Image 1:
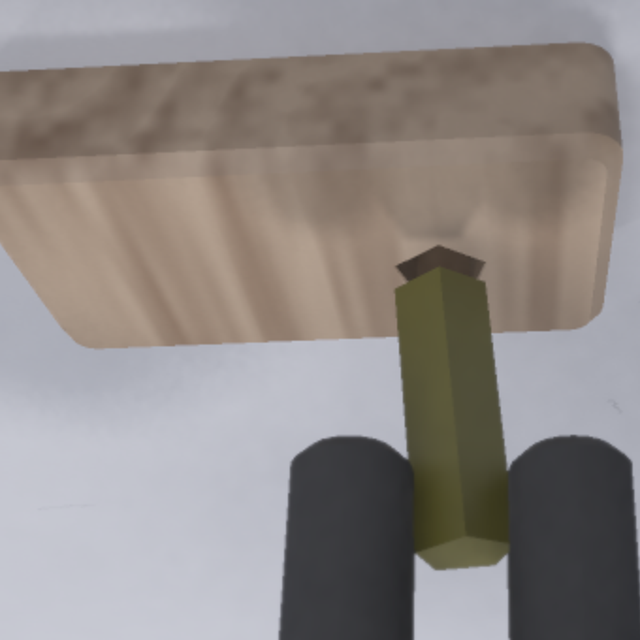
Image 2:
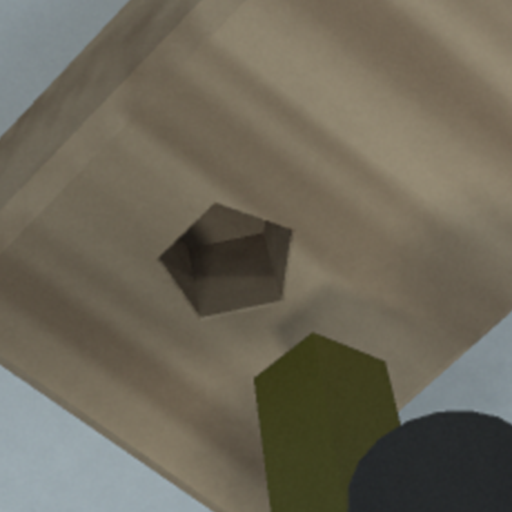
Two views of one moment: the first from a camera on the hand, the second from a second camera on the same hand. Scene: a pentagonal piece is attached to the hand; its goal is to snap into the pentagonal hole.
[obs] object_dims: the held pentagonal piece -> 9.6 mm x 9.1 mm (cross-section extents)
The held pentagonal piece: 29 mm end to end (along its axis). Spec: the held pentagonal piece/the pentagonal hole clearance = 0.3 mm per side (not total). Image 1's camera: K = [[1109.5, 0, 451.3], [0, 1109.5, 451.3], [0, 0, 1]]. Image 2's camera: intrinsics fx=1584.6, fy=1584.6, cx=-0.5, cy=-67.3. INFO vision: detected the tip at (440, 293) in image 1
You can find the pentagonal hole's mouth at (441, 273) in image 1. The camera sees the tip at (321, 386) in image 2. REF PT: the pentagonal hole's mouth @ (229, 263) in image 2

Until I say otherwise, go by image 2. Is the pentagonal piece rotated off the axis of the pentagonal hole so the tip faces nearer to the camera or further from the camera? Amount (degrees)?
nearer, 2.3 deg
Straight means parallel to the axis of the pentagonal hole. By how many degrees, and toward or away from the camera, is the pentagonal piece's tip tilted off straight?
2.3 degrees, toward the camera.
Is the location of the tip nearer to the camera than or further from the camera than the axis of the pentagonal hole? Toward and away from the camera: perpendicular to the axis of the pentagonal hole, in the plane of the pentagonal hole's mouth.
further
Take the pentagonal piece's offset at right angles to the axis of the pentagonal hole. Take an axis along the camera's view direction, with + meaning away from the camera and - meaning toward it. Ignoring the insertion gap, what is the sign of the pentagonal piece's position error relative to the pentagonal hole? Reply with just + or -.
+
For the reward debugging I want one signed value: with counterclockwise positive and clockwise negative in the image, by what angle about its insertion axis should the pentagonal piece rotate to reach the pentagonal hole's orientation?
2.5°
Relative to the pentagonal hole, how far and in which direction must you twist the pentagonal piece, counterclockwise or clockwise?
Twist it 2.5° counterclockwise.
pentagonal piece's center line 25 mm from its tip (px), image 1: (461, 512)
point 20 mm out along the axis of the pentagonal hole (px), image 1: (443, 429)
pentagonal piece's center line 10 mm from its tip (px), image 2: (340, 486)
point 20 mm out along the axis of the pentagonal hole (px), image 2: (267, 437)
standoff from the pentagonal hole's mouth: 7.9 mm
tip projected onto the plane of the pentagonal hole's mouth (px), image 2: (303, 322)
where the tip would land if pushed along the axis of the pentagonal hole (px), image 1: (439, 232)
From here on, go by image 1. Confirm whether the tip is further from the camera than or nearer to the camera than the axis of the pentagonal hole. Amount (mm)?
nearer, 8.0 mm
